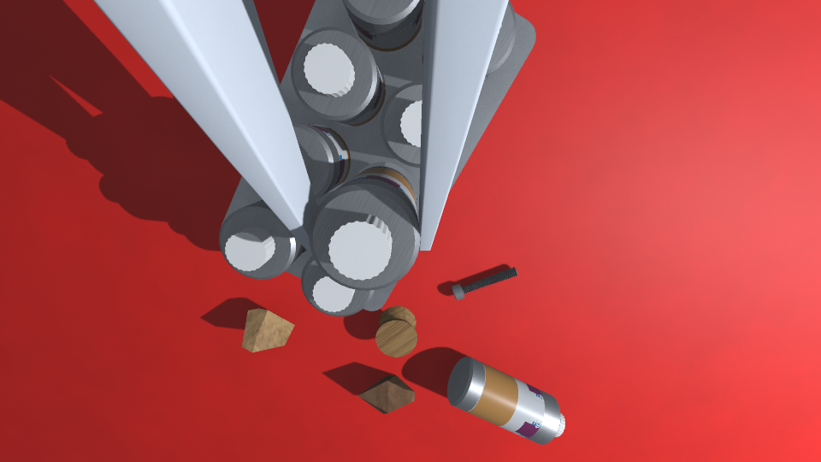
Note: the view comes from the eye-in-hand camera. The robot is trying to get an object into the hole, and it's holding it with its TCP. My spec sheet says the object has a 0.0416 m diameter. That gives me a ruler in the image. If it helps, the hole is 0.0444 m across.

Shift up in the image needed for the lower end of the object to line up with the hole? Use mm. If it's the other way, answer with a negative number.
0

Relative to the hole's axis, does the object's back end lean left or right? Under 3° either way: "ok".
ok
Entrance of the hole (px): [383, 196]
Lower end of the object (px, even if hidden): [381, 199]
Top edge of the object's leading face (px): [380, 169]
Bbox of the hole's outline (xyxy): [349, 162, 416, 228]
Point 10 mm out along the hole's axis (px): [382, 198]
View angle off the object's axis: 11°
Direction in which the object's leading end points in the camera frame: [-0.01, -0.26, 0.97]

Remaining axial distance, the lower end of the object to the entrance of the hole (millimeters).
Can't tell exactly from nearly end-on: about 0 to 18 mm. A side view would help.
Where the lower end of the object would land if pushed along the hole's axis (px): [382, 196]
